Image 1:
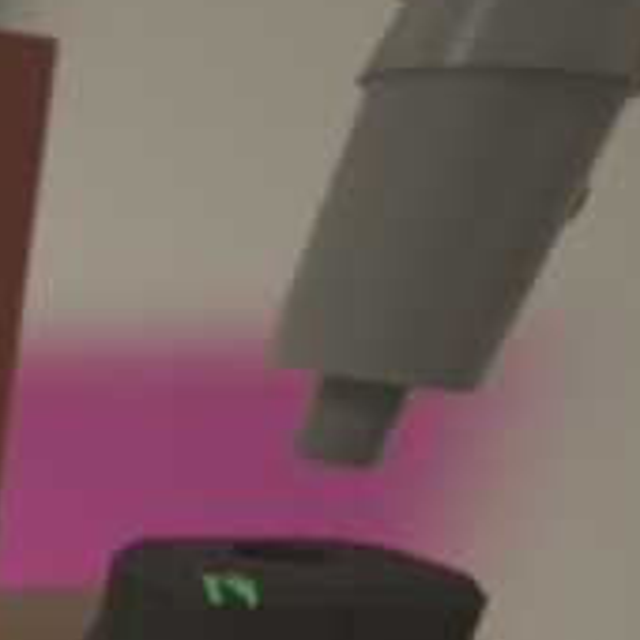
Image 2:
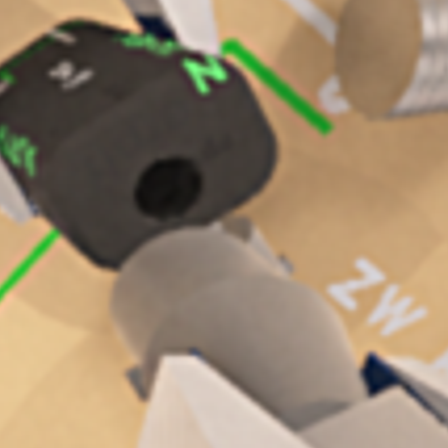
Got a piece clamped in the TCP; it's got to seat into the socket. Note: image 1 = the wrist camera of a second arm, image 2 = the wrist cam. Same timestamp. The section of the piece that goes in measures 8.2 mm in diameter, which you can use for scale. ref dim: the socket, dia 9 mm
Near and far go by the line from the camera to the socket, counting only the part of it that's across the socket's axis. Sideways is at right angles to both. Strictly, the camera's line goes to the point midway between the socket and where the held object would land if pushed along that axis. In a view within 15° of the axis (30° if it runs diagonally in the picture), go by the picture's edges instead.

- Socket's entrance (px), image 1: (282,552)
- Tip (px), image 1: (328,458)
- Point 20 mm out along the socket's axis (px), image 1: (348,323)
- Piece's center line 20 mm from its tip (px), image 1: (430,229)
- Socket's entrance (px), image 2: (169,190)
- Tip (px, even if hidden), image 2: (170,279)
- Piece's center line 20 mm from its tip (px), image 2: (214,331)
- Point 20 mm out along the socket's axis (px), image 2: (234,230)
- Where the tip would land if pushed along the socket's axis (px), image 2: (149,262)
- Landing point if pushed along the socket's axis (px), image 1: (306,536)

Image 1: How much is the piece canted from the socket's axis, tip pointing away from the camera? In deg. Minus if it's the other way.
1.1

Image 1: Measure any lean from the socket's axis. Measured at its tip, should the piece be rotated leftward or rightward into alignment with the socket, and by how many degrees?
Rightward, 7.2°

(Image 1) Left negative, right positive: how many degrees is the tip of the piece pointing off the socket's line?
-7.2°

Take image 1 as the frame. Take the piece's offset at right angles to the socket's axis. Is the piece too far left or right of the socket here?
right

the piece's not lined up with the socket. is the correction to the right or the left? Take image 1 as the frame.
to the left

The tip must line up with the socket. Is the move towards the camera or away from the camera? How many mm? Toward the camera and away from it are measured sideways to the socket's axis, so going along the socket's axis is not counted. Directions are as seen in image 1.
10.2 mm towards

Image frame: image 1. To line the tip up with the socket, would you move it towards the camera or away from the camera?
Towards

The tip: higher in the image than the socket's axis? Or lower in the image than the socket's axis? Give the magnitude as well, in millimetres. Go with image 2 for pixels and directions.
10.3 mm lower

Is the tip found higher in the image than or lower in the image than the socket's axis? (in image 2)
Lower
